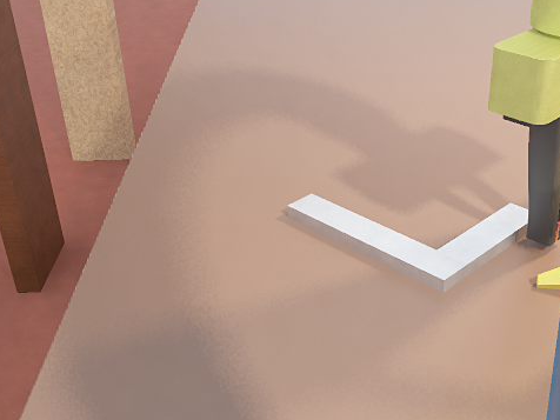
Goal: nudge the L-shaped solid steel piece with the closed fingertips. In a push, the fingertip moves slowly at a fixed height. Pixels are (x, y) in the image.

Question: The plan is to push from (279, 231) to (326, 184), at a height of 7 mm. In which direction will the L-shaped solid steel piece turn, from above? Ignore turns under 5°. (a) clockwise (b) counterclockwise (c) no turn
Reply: a
